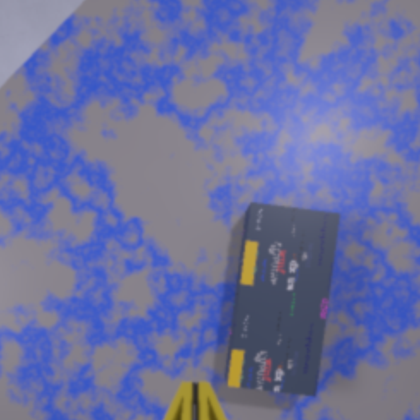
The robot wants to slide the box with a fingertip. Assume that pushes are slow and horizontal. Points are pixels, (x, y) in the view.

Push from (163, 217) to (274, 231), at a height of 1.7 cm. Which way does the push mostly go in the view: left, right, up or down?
right

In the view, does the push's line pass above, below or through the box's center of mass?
Above it

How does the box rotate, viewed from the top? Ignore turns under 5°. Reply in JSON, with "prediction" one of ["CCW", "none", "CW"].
{"prediction": "CW"}
